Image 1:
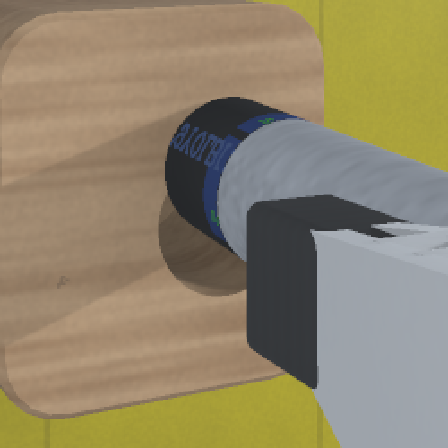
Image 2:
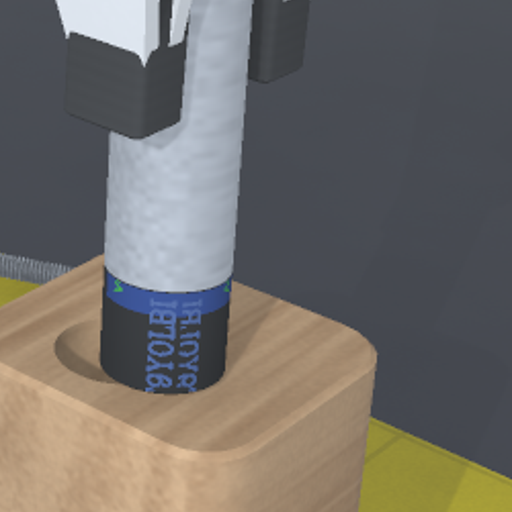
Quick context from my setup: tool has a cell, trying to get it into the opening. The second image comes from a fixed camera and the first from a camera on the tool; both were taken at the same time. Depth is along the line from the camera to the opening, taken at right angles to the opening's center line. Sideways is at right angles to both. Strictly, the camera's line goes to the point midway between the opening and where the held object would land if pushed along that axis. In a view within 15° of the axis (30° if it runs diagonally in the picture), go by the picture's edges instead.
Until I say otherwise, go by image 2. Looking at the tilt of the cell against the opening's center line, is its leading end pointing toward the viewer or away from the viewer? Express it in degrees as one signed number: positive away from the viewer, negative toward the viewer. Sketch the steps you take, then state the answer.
If it were straight, the cell would be seen about 59° from end-on
It's seen about 62° from end-on
Its back end leans 62 - 59 = 3° away from the viewer, so its leading end points toward the viewer
So: -3
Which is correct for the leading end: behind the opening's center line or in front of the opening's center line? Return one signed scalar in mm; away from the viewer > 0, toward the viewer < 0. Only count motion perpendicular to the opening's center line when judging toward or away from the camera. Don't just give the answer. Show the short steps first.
Image 2: leading end at [161, 366], opening at [119, 350]
Image 1: leading end at [227, 164], opening at [225, 223]
Let g be the gap along the axis, d the offset away from image 2's camera, and s the offset to the right in image 2
s ≈ 5.0 mm
In image 2 it looks -1.5 mm out along the axis: 0.86 g + 0.5 d - 0.01 s = -1.5
In image 1 it looks -5.4 mm across the axis (down is positive): 0.91 d - 0.41 s = -5.4
Solving: g = 0.5 mm, d = -3.7 mm
So: -3.7
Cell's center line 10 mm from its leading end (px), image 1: [272, 188]
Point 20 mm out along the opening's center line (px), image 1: [331, 276]
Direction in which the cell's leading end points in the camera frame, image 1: [-0.35, -0.05, 0.94]
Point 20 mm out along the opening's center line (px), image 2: [127, 197]
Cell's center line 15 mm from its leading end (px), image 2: [168, 247]
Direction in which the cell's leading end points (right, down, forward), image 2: [0.00, 0.94, 0.34]
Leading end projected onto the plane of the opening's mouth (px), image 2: [161, 369]
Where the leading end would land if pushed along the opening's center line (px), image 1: [224, 163]
